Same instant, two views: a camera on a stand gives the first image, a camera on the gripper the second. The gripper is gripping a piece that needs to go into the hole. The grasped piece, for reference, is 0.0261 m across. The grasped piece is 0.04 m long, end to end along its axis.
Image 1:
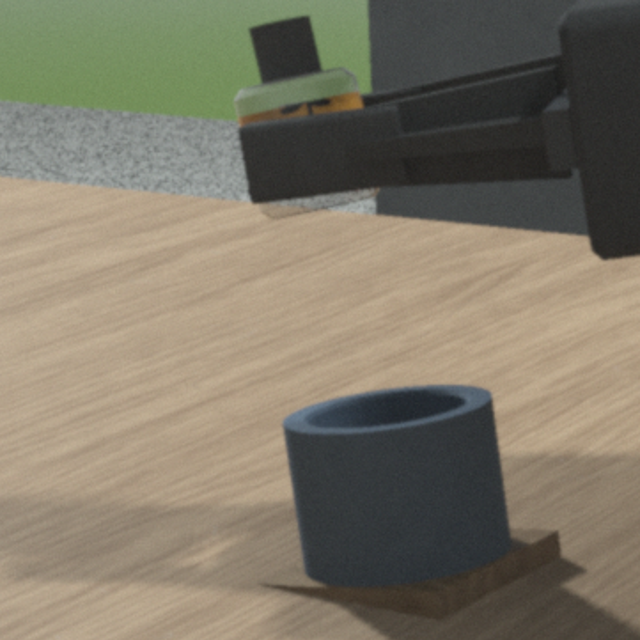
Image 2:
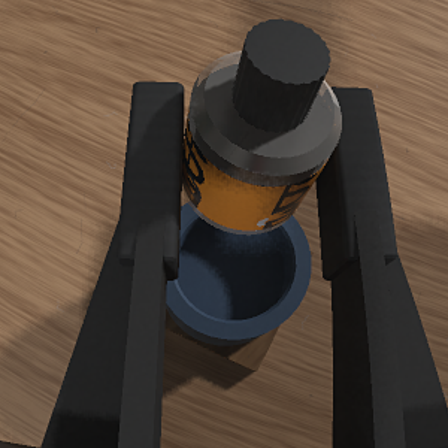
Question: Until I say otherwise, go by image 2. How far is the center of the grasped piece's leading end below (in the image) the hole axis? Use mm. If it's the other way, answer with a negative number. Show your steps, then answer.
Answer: Leading end at (241, 180), hole at (234, 261)
Gap along the axis ≈ 44.9 mm
Pushed straight in, it lands at (225, 237)
Its miss has a component of 23.8 px toward the top of the picture
Scale that way ≈ 3.31 px/mm
Offset = 23.8 / 3.31 = 7.2 mm
So: -7.2
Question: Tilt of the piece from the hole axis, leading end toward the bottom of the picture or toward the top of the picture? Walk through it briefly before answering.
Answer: Leading end at (241, 180)
30 mm back along its center line: (273, 91)
If it were straight, that would be at (259, 108)
The difference has a component of 17.5 px toward the top of the picture
At about 5.44 px/mm, that's 17.5 / 5.44 = 3.2 mm
Its rear end leans asin(3.2 / 30) = 6° that way, so its leading end points toward the bottom of the picture
So: Down
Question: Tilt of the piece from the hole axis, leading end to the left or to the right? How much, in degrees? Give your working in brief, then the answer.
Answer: Leading end at (241, 180)
30 mm back along its center line: (273, 91)
If it were straight, that would be at (259, 108)
The difference has a component of 16.2 px to the right
At about 6.23 px/mm, that's 16.2 / 6.23 = 2.6 mm
Its rear end leans asin(2.6 / 30) = 5° that way, so its leading end points to the left
So: 5 deg left
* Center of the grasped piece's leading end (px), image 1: (323, 208)
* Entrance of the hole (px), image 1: (387, 408)
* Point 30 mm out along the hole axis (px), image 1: (368, 272)
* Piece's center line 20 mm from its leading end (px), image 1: (301, 115)
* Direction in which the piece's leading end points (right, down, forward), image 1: [0.21, 0.97, 0.14]
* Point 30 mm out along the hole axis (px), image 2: (245, 233)
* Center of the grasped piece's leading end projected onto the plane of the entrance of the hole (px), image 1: (353, 414)
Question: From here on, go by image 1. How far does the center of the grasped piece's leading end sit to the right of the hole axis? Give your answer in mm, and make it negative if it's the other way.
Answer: -7.5
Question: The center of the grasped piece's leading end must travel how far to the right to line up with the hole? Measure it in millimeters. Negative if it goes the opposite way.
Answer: 7.5
